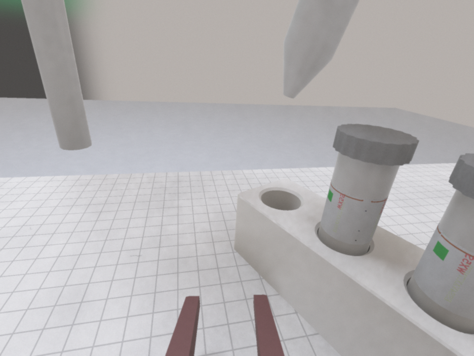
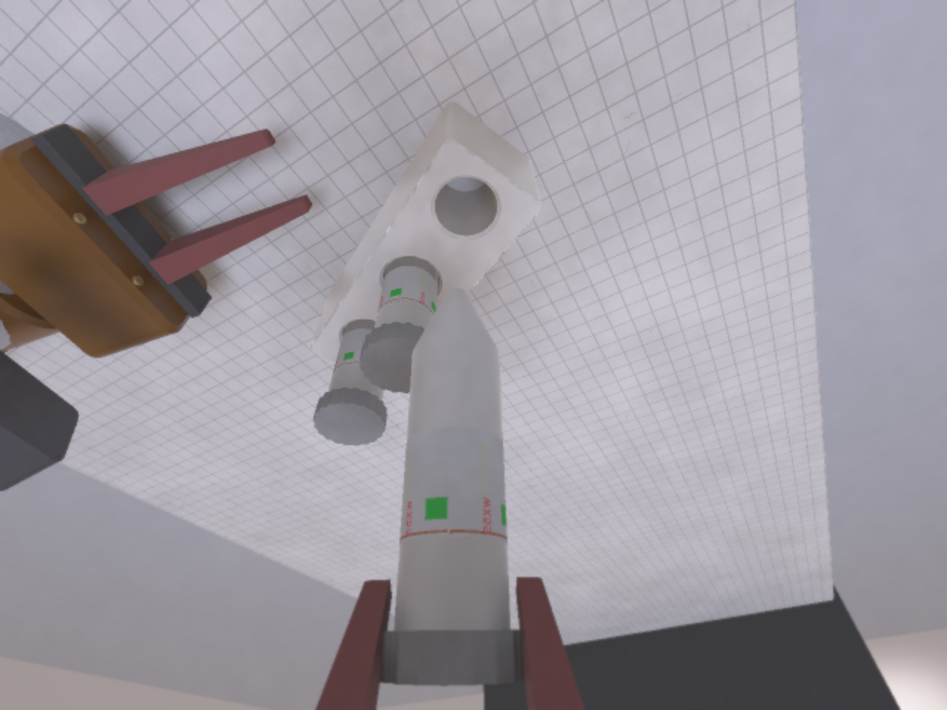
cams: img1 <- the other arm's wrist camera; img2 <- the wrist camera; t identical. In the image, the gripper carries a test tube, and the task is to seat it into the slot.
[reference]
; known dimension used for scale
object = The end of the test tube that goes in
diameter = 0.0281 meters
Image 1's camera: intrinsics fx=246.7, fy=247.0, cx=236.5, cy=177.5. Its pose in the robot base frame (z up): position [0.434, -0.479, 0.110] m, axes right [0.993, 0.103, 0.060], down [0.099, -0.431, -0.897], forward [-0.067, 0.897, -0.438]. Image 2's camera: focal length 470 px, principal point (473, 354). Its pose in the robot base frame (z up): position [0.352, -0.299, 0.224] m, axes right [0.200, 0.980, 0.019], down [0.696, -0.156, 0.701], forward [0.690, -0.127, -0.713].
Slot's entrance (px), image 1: (281, 197)
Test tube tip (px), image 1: (288, 96)
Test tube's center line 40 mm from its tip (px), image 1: (320, 20)
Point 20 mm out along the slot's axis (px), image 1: (285, 173)
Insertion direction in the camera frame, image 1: [-0.06, 0.90, 0.44]
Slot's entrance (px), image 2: (466, 209)
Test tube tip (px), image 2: (456, 294)
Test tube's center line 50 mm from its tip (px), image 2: (455, 428)
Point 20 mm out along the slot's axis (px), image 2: (466, 231)
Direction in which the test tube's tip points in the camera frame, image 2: [-0.01, -0.86, 0.51]
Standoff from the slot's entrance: 71 mm
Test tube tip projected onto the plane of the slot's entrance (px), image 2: (457, 199)
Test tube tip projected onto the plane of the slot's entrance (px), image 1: (273, 198)

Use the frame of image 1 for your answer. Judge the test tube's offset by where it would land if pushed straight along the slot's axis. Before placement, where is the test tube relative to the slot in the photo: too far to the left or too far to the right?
It's too far to the left.

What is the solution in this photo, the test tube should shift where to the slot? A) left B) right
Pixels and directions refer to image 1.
B

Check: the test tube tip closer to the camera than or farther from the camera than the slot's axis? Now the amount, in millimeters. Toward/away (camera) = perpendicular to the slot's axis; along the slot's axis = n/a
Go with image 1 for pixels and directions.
Closer, 3 mm

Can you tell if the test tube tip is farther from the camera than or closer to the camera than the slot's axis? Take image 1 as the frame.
Closer

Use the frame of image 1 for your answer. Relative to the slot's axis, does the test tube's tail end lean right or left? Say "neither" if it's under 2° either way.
Right

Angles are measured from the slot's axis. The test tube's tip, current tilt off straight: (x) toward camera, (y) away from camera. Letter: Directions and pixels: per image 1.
y

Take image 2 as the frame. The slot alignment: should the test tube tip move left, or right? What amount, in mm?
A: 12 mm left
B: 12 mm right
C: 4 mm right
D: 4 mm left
C

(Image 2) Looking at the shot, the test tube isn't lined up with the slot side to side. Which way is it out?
Left
